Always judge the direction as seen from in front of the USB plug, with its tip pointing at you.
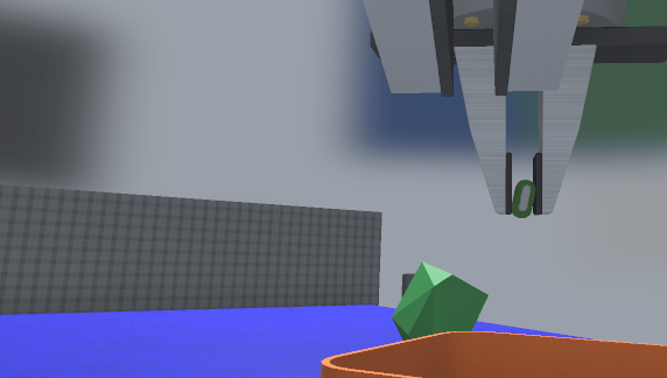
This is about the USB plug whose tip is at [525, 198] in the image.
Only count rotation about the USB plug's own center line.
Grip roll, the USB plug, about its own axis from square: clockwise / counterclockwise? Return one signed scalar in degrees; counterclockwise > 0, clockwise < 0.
-11
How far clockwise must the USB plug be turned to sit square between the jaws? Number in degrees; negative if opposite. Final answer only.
-11
